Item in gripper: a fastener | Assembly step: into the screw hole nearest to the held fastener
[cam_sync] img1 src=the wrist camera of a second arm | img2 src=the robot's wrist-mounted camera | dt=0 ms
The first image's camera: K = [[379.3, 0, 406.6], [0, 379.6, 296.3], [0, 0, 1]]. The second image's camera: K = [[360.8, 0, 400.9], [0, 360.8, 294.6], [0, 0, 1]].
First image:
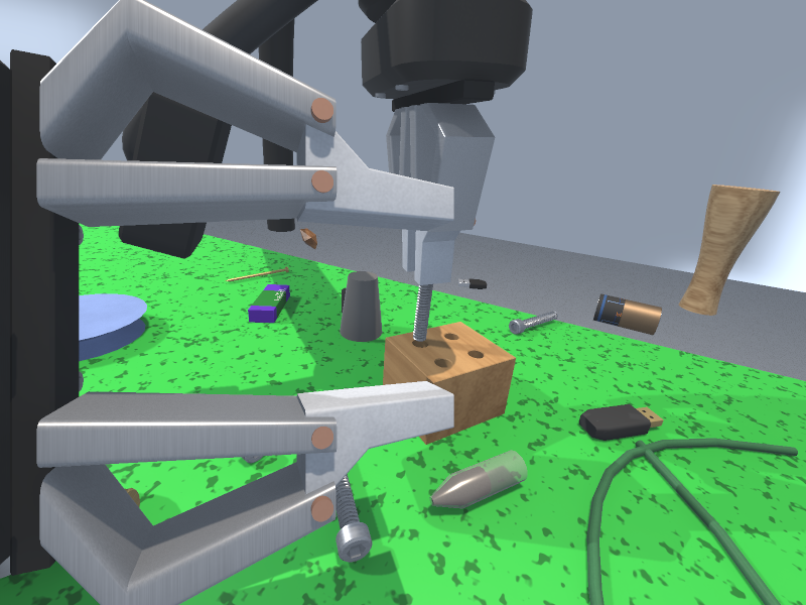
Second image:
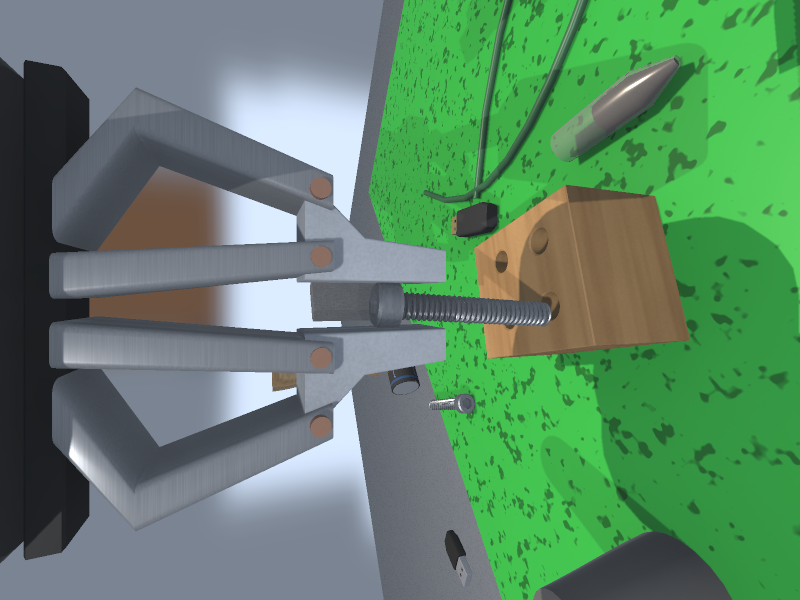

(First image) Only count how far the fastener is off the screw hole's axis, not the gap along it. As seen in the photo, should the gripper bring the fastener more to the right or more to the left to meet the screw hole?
It should bring it more to the right.
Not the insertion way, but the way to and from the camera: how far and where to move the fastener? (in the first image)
2.5 mm closer to the camera
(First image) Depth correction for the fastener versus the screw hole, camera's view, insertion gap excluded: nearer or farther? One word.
nearer
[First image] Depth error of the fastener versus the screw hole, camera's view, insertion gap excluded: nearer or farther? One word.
farther
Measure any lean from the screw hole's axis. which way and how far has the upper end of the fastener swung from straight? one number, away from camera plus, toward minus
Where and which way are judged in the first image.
-3.5°
